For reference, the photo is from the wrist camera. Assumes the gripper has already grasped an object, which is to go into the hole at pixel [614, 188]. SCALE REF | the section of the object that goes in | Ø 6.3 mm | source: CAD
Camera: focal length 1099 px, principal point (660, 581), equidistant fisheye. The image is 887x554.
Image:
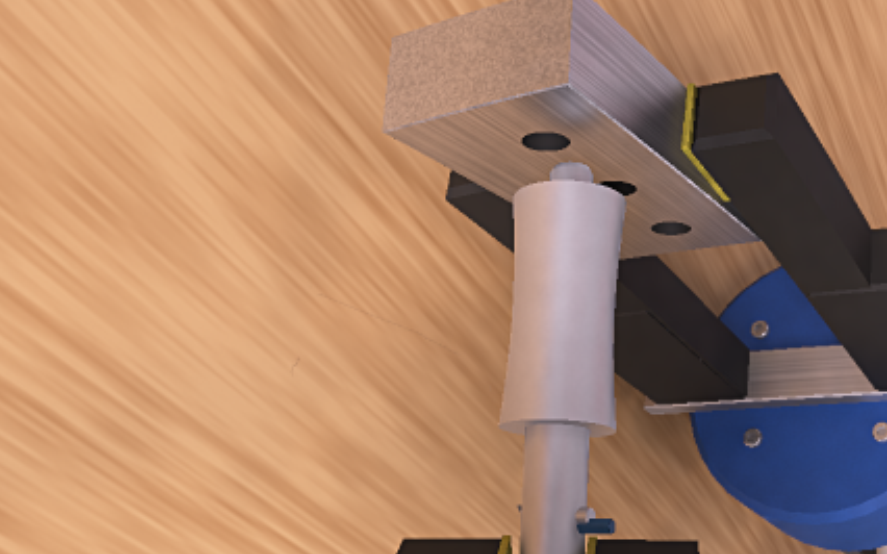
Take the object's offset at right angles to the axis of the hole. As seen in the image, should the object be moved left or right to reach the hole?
Right
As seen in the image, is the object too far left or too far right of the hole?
Too far left
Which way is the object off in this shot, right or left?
It's off to the left.
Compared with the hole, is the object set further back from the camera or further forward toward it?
Further forward
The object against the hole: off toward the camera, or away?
toward the camera
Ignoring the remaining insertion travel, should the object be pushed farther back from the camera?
Yes.
